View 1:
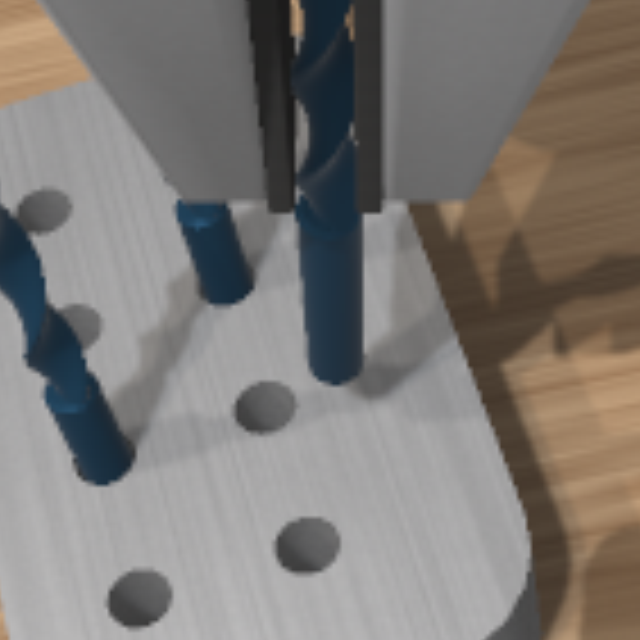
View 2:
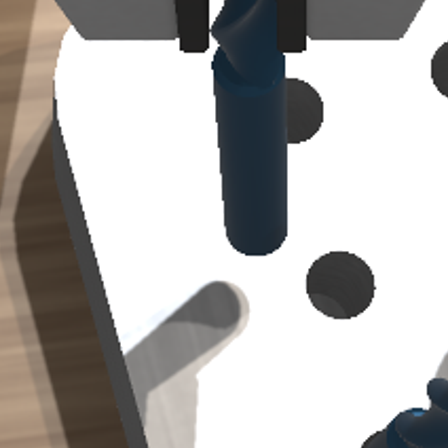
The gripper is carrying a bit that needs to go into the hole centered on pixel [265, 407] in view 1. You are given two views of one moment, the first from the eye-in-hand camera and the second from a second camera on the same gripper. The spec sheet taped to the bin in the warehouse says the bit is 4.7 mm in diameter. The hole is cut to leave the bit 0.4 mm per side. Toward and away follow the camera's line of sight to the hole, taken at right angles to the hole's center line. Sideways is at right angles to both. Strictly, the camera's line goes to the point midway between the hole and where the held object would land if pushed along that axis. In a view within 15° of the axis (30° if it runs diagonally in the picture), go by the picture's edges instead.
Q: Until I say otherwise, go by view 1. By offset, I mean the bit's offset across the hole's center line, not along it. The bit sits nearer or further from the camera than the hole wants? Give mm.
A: Nearer, 3.6 mm.
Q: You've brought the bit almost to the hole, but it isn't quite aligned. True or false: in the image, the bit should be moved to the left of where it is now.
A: True
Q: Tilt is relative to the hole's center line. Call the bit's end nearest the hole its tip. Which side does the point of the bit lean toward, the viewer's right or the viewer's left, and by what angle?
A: The viewer's left, 5°
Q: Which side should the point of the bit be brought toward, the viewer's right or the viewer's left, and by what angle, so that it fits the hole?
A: The viewer's right, 5°
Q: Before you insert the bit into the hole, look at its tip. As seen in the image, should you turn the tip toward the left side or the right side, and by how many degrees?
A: The right side, 5 degrees
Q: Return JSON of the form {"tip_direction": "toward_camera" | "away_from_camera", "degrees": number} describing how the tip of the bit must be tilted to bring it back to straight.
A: {"tip_direction": "toward_camera", "degrees": 11}
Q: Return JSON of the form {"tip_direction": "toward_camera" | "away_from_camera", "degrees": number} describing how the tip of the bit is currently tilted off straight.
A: {"tip_direction": "away_from_camera", "degrees": 11}
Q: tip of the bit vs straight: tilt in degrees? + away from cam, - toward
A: +11°
